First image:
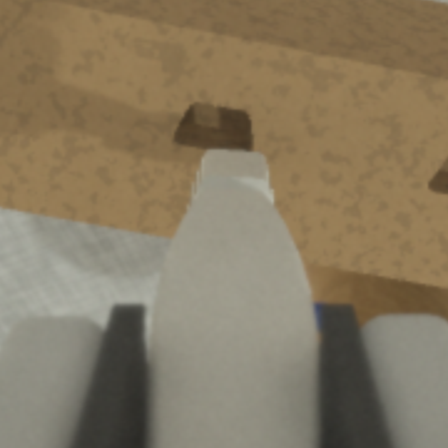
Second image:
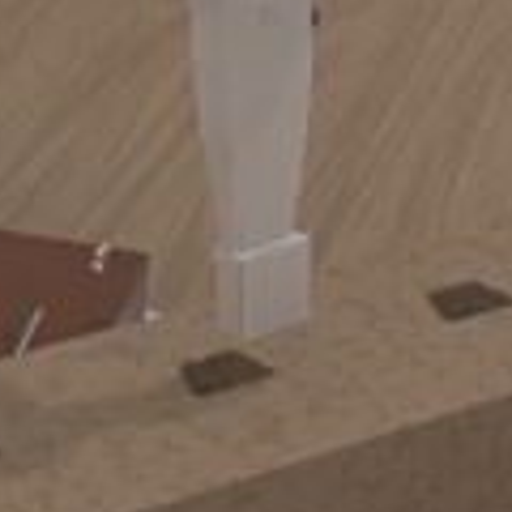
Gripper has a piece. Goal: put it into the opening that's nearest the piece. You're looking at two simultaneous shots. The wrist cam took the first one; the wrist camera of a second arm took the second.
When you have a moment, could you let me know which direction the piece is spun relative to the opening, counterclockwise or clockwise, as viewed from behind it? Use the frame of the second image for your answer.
Counterclockwise

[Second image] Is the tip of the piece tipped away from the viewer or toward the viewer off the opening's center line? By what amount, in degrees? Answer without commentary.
toward, 9°

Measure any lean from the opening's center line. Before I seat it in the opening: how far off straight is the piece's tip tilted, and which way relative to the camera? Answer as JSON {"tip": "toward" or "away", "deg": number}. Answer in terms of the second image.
{"tip": "toward", "deg": 9}

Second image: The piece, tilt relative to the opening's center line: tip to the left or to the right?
right

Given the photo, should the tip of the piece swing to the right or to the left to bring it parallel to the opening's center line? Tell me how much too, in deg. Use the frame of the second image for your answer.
left, 8°
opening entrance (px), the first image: x=216, y=129
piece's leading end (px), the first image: x=233, y=172
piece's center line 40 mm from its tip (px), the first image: x=232, y=367
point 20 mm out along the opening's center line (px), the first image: x=205, y=220
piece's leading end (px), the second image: x=259, y=323
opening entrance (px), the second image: x=221, y=371
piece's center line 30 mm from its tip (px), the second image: x=253, y=55
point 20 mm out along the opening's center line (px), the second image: x=239, y=212
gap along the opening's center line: 6.5 mm
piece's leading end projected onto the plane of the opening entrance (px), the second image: x=253, y=373
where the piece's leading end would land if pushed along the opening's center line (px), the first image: x=235, y=146
